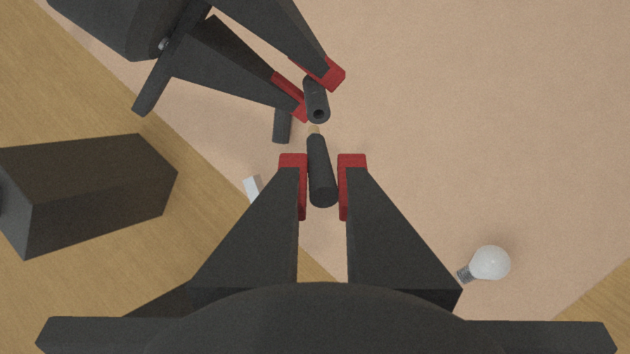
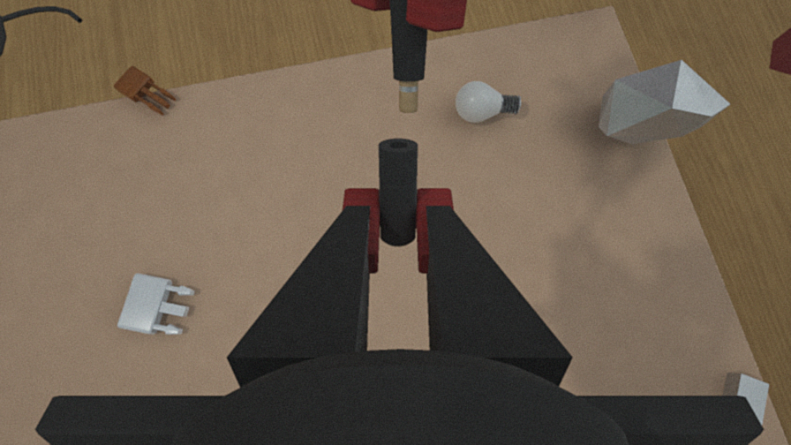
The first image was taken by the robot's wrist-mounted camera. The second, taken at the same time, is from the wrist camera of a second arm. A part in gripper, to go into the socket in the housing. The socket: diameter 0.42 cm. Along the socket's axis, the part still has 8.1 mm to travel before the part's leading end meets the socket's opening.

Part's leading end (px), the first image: (313, 129)
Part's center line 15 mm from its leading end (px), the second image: (409, 32)
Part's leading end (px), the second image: (408, 110)
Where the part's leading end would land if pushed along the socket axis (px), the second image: (407, 147)
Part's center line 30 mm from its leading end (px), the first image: (323, 191)
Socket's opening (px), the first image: (318, 114)
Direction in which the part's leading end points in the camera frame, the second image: [0.00, 0.87, 0.50]
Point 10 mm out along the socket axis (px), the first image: (321, 130)
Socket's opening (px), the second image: (398, 145)
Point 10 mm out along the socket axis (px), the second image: (398, 99)
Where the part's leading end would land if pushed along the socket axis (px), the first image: (311, 116)
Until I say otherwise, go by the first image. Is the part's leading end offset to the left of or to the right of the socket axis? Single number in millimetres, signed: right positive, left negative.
-2.6
